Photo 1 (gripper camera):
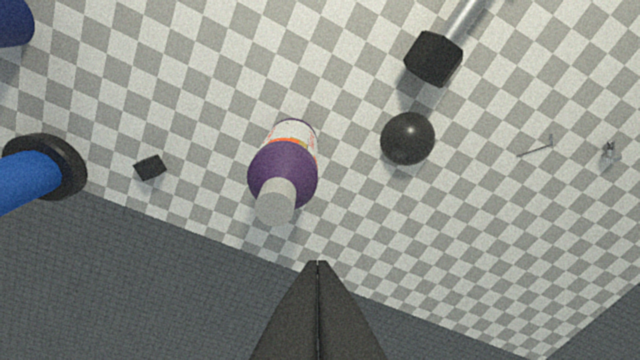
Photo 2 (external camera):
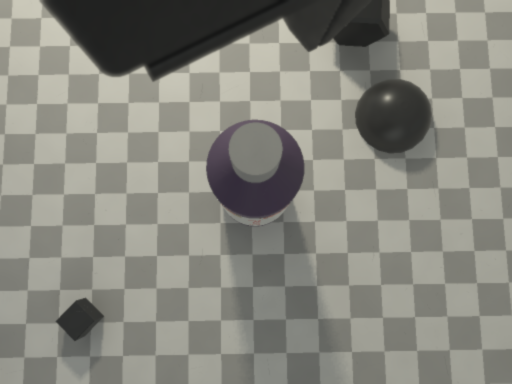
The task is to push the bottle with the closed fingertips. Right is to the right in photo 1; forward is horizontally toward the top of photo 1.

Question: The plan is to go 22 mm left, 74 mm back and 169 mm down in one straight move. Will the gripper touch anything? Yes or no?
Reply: No
